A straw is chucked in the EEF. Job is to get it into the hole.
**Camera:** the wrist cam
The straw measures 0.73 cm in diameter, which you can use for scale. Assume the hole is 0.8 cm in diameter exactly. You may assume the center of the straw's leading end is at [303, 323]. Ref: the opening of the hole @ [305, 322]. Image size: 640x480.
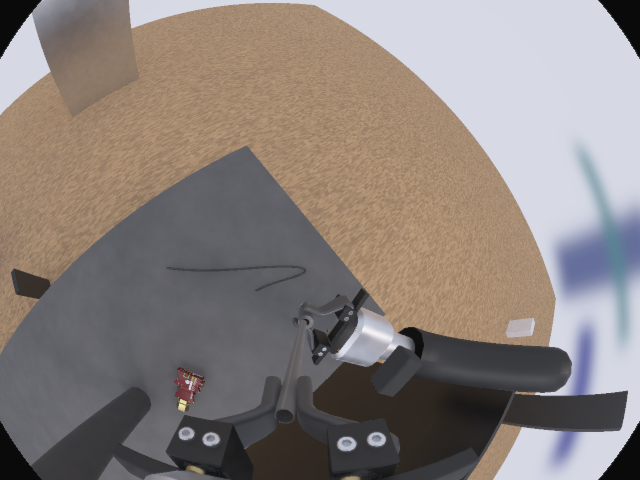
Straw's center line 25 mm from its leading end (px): [302, 328]
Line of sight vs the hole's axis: 28 deg
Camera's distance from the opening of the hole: 24.4 cm
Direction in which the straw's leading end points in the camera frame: [-0.03, 0.14, 0.99]
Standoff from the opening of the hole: 3.6 mm
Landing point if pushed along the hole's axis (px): [303, 321]
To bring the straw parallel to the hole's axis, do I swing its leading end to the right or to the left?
Left
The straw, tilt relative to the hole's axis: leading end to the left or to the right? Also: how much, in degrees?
2 deg right
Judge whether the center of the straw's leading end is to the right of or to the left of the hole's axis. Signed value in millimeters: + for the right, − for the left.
-2.7
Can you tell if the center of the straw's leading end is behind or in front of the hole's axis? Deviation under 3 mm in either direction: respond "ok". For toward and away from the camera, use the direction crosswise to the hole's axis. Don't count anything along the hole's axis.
ok
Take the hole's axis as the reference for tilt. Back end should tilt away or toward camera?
away
